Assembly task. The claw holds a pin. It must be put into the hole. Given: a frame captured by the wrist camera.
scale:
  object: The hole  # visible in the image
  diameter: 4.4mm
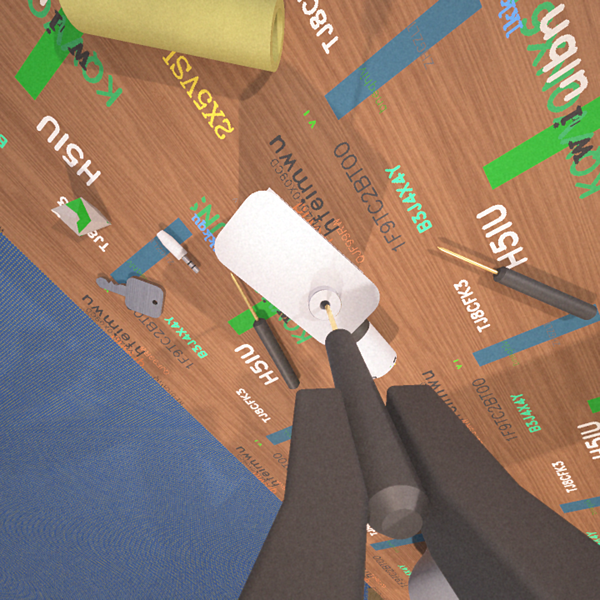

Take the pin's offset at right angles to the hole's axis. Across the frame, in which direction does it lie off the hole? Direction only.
right
